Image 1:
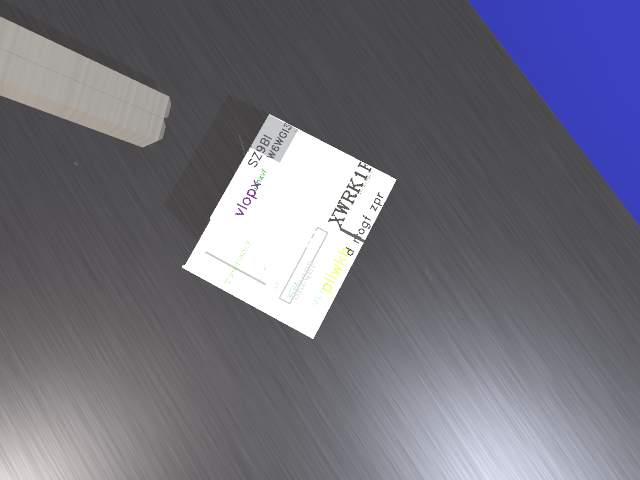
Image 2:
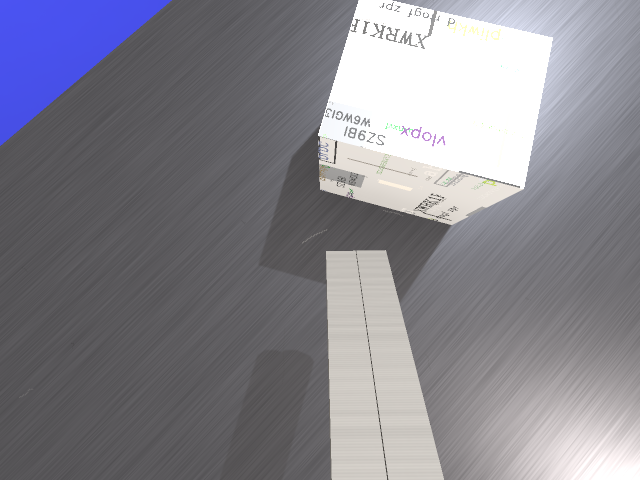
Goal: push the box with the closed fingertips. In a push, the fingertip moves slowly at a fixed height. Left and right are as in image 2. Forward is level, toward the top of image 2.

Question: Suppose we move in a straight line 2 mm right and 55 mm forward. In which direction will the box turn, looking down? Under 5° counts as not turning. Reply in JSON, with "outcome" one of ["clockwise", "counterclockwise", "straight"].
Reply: {"outcome": "clockwise"}

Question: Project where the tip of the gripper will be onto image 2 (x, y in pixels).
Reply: (356, 117)

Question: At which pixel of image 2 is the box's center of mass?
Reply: (413, 128)
